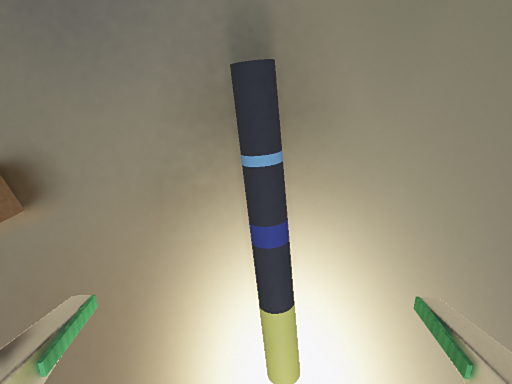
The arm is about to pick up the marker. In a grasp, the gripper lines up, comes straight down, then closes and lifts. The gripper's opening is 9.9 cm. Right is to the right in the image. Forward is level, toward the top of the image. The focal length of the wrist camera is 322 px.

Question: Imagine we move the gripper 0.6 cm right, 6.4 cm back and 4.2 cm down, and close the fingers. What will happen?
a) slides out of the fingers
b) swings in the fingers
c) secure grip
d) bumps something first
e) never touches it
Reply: c

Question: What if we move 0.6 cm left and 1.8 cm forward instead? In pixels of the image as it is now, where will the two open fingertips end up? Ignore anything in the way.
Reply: [67, 247] and [402, 249]
